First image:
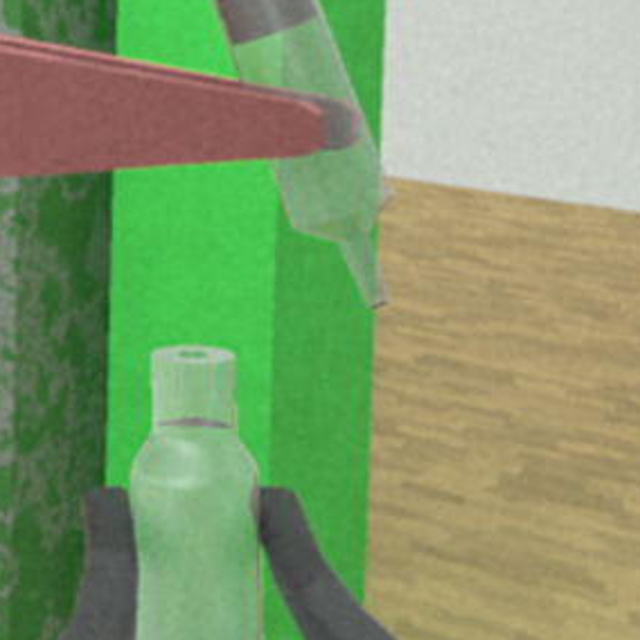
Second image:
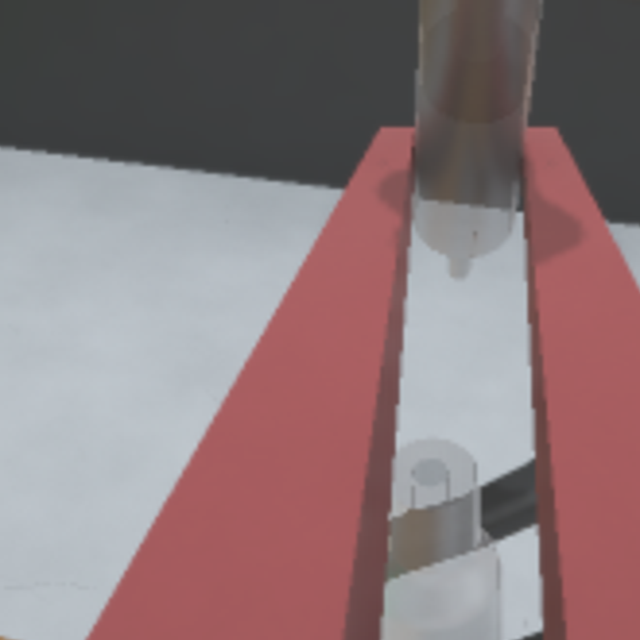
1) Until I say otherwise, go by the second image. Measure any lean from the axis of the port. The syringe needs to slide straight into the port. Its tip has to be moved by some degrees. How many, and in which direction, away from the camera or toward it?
19 degrees, toward the camera.
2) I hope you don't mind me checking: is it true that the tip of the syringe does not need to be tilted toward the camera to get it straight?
No
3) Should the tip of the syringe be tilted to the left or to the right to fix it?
The tip should be tilted to the right.
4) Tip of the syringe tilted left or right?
Left
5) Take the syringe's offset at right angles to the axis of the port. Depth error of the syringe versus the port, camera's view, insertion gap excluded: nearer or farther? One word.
farther
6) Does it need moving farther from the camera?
No.
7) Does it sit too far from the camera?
Yes.
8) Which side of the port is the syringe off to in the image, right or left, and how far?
Right, 3.6 mm
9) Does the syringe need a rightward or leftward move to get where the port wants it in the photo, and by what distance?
Leftward, 3.6 mm
